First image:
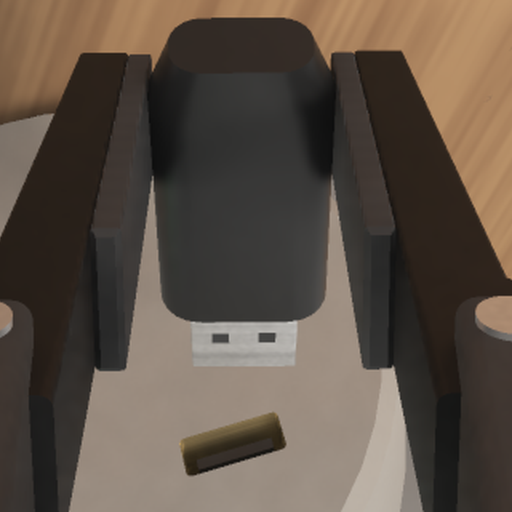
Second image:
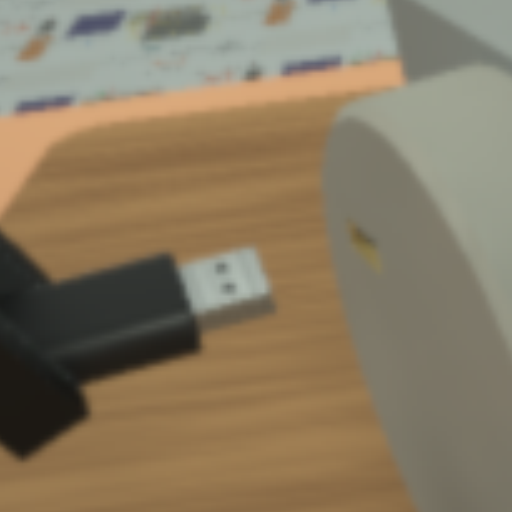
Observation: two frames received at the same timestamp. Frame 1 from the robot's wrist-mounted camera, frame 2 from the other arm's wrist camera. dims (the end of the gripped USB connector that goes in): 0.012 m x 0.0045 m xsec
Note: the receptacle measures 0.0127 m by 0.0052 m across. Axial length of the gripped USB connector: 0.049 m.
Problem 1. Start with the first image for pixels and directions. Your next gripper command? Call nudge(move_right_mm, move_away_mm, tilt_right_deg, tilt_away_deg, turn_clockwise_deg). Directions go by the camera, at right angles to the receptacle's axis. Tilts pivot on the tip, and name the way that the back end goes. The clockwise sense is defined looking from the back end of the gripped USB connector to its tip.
nudge(-4.0, -2.1, -7, 0, -13)
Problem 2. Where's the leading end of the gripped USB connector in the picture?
(244, 350)
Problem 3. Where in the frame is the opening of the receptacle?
(232, 443)
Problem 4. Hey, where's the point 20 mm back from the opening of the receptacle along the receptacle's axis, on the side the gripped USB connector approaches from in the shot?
(208, 351)
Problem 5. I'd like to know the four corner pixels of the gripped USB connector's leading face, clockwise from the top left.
(193, 335), (294, 334), (295, 367), (192, 367)
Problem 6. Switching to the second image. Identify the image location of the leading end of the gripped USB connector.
(265, 279)
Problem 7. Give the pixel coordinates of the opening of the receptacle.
(363, 245)
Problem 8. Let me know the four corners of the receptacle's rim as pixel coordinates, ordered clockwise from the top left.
(346, 216), (374, 243), (382, 274), (353, 246)
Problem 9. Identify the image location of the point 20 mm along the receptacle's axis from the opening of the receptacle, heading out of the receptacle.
(240, 286)
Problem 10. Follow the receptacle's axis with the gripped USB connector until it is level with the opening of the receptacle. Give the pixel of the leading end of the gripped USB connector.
(357, 248)
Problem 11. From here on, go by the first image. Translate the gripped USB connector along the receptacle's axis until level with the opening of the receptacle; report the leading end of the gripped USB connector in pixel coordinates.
(260, 420)
